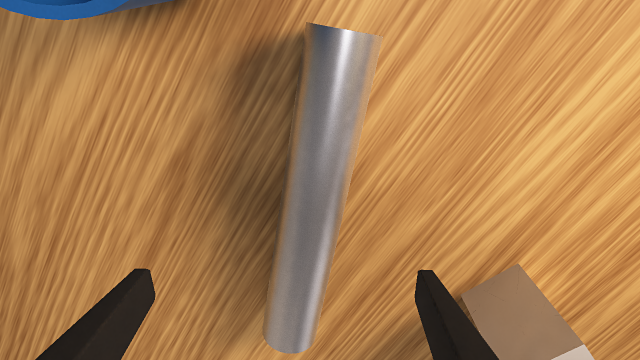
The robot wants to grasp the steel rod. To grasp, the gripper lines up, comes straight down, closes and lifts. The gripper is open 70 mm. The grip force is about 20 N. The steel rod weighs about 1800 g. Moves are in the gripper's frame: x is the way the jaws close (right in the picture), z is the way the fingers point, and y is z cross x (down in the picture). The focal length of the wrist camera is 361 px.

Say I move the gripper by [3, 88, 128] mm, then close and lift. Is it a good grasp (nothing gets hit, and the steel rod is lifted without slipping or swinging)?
No.
